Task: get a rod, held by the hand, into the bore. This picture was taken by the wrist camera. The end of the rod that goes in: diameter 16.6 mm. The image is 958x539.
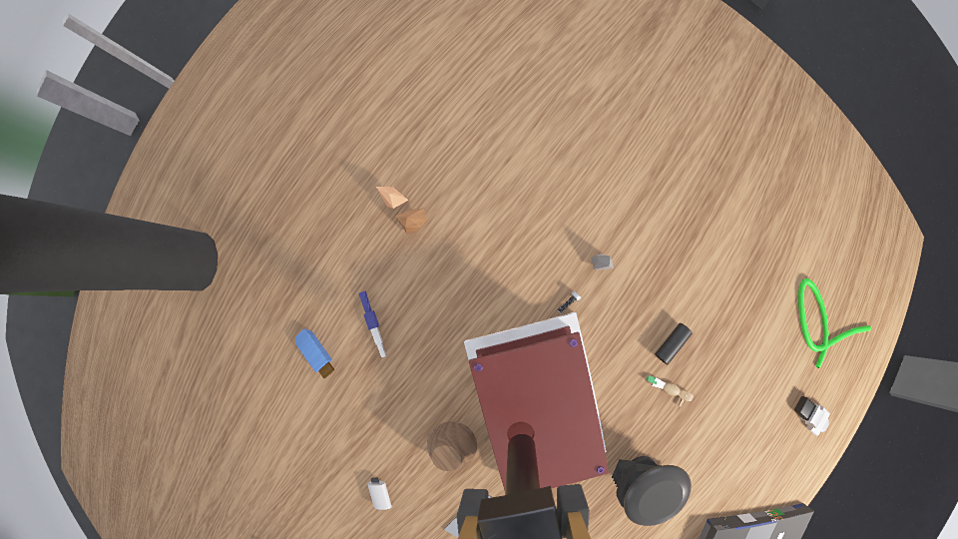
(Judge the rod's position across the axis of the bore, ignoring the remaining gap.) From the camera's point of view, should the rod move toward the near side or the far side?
Toward the far side.
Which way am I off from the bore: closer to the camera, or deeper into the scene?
Closer to the camera.
